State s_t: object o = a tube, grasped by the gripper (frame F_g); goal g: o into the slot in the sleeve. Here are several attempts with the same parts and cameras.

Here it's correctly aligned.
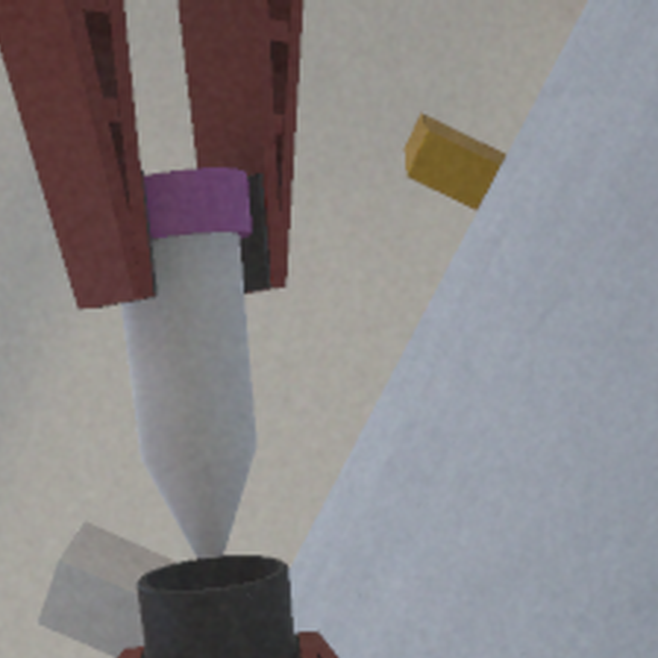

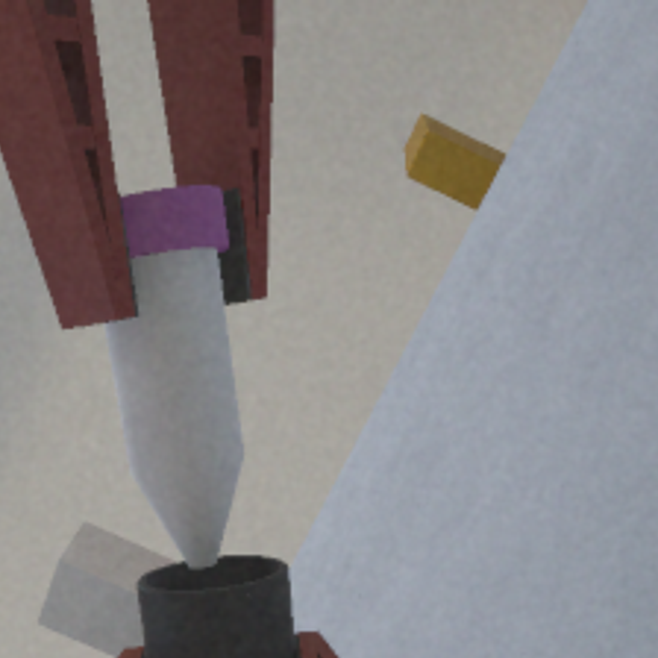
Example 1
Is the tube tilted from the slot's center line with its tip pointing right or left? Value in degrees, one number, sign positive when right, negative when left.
2
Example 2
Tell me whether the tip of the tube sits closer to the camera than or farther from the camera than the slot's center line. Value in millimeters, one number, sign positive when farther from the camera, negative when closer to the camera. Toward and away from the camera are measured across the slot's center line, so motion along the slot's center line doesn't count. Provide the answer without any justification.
1.3
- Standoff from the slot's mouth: 1.1 mm

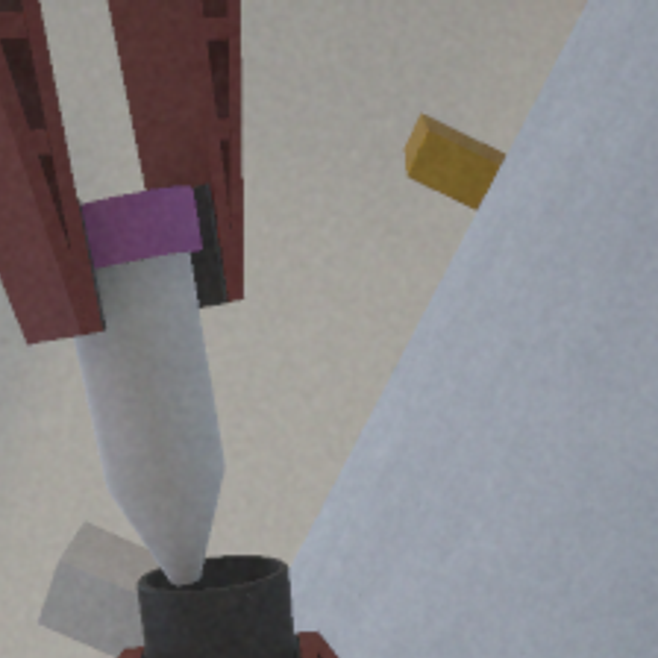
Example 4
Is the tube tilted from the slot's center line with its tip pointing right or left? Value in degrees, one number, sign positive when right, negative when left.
4
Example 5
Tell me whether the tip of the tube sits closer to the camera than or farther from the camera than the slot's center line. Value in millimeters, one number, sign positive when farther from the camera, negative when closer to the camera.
-4.9
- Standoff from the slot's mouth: 0.4 mm

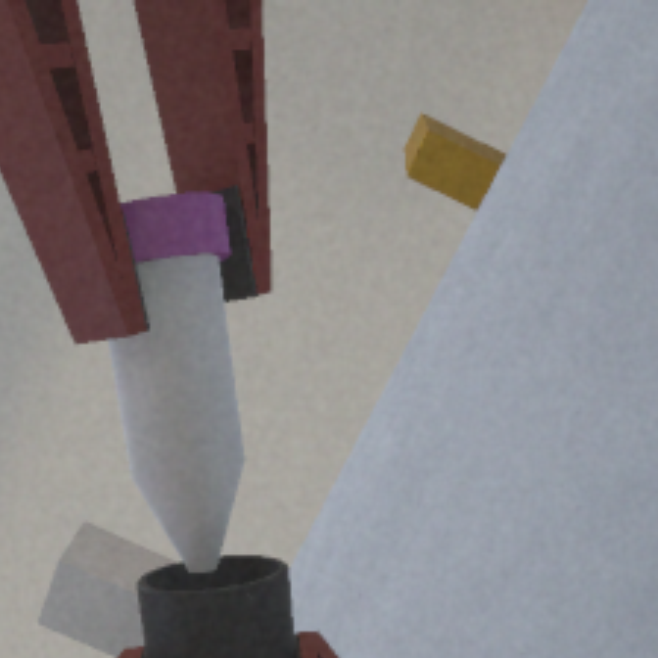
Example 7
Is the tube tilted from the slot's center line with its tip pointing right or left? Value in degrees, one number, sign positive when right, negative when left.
2
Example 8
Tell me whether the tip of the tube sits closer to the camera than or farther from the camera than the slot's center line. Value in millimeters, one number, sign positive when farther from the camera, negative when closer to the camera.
1.4
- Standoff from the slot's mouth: 0.3 mm

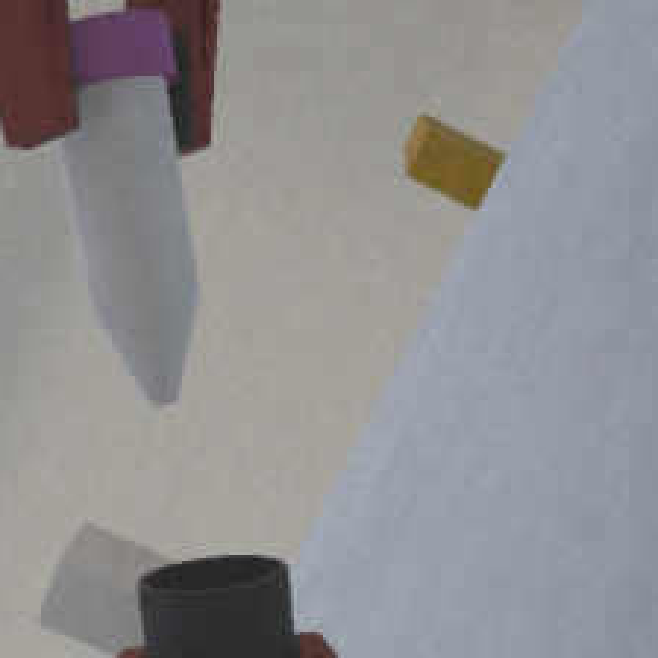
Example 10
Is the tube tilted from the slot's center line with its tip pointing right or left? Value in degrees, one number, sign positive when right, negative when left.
4
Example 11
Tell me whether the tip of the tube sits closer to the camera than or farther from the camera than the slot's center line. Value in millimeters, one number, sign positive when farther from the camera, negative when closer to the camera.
17.2
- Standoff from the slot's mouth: 25.5 mm

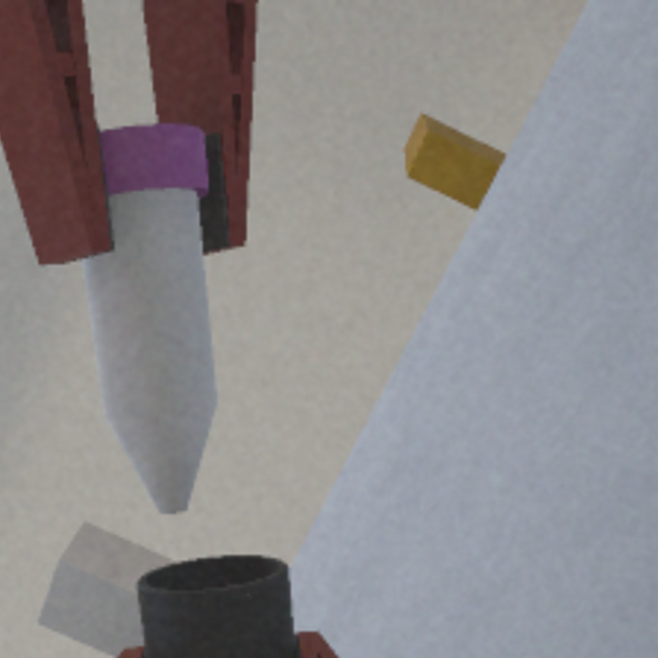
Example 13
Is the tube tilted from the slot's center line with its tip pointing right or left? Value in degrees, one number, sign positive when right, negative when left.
0
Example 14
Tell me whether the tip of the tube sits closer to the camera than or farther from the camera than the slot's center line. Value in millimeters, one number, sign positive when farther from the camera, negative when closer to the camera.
5.4
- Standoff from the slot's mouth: 9.5 mm
